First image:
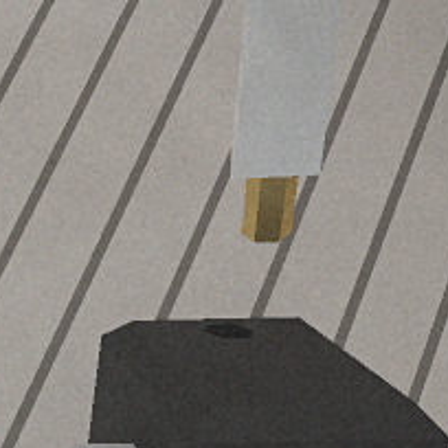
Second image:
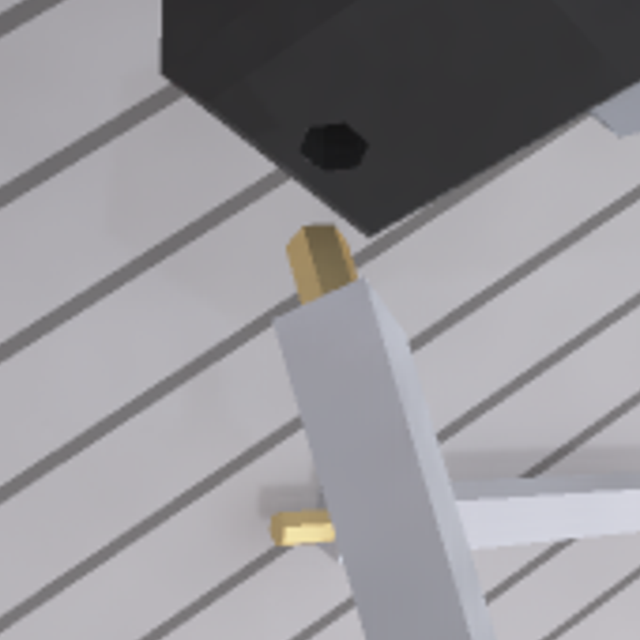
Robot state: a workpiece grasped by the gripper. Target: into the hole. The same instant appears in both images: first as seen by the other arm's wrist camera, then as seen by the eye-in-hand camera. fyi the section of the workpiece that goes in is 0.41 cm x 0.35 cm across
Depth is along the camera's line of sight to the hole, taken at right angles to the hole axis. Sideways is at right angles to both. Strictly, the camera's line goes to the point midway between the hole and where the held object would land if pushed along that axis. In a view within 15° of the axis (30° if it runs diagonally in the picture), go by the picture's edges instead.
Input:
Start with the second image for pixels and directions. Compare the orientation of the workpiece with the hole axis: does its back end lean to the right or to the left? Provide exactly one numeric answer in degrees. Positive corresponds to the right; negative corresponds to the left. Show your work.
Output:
Tip at (315, 242)
20 mm back along its center line: (393, 507)
If it were straight, that would be at (317, 515)
The difference has a component of 76.3 px to the right
At about 16.88 px/mm, that's 76.3 / 16.88 = 4.5 mm
Its back end leans asin(4.5 / 20) = 13° that way, so its tip points to the left
=> +13
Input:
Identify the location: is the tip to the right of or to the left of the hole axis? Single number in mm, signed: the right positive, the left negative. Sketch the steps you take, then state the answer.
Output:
Tip at (315, 242), hole at (334, 148)
Gap along the axis ≈ 8.9 mm
Pushed straight in, it lands at (315, 133)
Its miss has a component of 18.6 px to the left
Scale that way ≈ 15.2 px/mm
Offset = 18.6 / 15.2 = 1.2 mm
=> -1.2
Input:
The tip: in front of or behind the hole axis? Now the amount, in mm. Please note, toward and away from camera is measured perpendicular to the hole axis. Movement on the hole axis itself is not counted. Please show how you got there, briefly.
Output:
The second image: tip at (315, 242), hole at (334, 148)
The first image: tip at (265, 234), hole at (228, 330)
Let g be the gap along the axis, d the offset away from the second image's camera, and s the offset to the right in the second image
s ≈ -1.2 mm
In the second image it looks 5.6 mm out along the axis: 0.73 g + 0.68 d = 5.6
In the first image it looks 1.6 mm across the axis (right is positive): -0.94 d - 0.34 s = 1.6
Solving: g = 8.9 mm, d = -1.3 mm
=> In front, 1.3 mm
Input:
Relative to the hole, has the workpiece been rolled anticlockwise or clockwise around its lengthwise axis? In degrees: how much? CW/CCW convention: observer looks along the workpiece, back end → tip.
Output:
Clockwise, 18 degrees
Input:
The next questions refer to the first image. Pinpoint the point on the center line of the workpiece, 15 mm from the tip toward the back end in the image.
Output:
(285, 62)
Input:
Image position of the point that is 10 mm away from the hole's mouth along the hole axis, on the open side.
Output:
(248, 222)
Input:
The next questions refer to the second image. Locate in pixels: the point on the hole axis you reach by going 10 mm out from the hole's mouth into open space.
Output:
(335, 270)
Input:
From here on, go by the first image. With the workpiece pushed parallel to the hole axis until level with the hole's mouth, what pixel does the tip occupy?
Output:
(247, 330)
